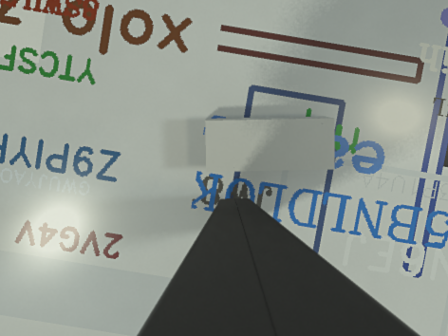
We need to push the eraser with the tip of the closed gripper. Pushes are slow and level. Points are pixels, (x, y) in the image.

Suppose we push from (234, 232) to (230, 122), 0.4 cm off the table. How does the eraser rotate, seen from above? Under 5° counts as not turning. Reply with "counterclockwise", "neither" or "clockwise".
clockwise
